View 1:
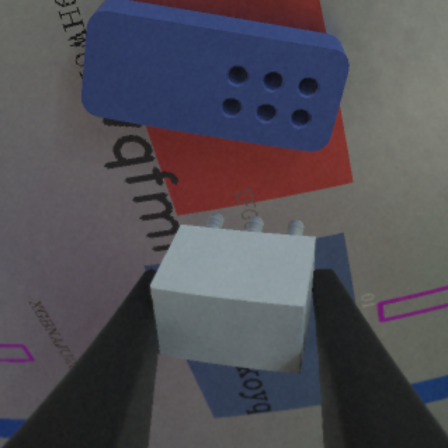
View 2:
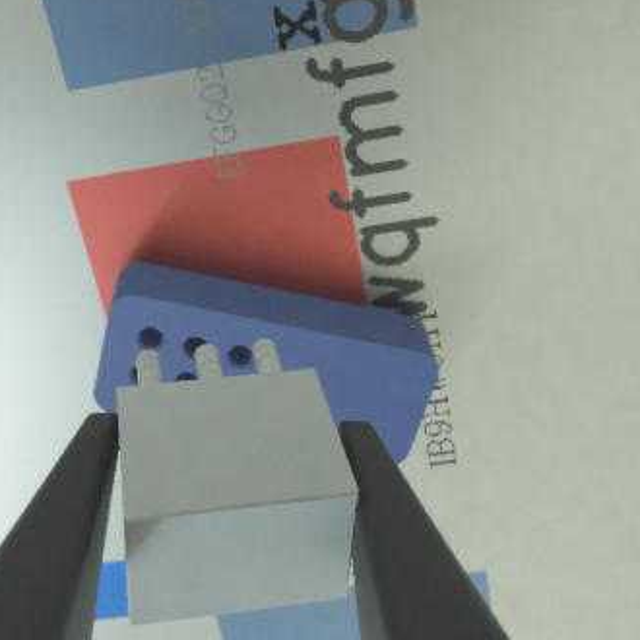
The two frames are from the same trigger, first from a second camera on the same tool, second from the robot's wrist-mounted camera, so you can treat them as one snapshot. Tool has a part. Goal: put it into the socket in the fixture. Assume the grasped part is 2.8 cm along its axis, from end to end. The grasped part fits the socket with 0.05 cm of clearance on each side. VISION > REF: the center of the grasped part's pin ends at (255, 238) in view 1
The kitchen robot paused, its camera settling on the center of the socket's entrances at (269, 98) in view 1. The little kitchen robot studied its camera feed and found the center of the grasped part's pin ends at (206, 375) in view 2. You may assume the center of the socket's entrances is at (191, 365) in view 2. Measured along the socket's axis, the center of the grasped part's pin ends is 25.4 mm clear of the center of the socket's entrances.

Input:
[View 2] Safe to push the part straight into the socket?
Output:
Not yet. Tilt the part's back end 10 deg left and 3 deg to the near side, pivoting on its leading end. Twist it 12 deg clockwise, as seen from its back end. Shift the part 2.5 mm left and 19.7 mm to the far side. Then guide it straight in.
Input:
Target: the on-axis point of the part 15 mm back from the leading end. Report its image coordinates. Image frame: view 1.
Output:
(241, 286)
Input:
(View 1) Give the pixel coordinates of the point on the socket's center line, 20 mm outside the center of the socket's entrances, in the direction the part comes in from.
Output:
(273, 142)
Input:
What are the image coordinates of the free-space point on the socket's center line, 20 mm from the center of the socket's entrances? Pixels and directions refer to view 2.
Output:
(184, 454)
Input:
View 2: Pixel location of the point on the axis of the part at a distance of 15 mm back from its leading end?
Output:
(223, 465)
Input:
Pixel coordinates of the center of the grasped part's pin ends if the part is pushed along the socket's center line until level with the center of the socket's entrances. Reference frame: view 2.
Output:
(211, 271)
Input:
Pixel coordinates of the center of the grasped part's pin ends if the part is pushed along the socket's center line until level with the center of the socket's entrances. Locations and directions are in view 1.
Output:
(254, 171)
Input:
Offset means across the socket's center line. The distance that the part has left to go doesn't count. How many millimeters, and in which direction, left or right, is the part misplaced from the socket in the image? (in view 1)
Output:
4.1 mm, left
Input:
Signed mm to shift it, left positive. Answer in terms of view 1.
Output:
-4.1 mm
